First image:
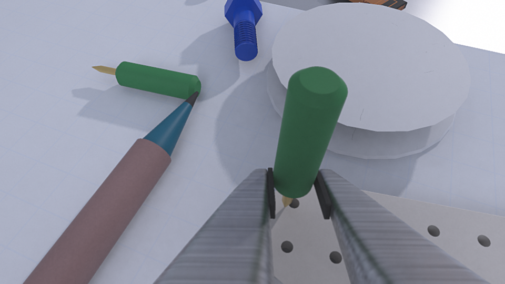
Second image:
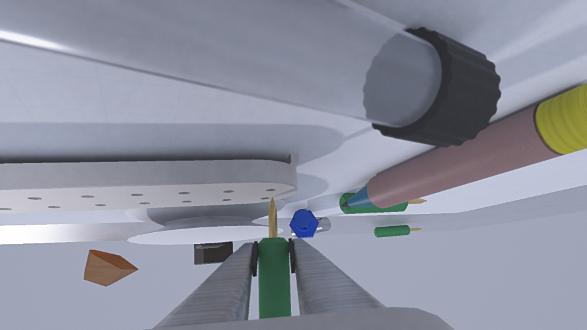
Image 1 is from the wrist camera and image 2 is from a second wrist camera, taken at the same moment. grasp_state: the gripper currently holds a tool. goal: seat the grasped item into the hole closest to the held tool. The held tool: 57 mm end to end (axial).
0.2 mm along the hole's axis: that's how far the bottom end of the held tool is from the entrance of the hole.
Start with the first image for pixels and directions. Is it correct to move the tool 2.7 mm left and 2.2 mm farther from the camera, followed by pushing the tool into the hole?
Not yet. That move goes the wrong way. Tilt the tool's tail end 2 degrees left and 3 degrees closer to the camera, pivoting on its tip. Shift the tool 2.7 mm right and 2.2 mm farther from the camera. Then slide it straight in.
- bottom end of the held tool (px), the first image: [285, 206]
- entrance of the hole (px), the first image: [293, 203]
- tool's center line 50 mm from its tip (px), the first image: [313, 104]
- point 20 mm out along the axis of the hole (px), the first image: [300, 174]
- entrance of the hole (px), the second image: [264, 198]
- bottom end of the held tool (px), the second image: [272, 197]
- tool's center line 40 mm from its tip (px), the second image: [274, 302]
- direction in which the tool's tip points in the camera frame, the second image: [-0.04, -0.97, 0.24]
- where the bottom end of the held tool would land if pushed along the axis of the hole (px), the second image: [272, 197]
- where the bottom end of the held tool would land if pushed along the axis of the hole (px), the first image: [285, 207]
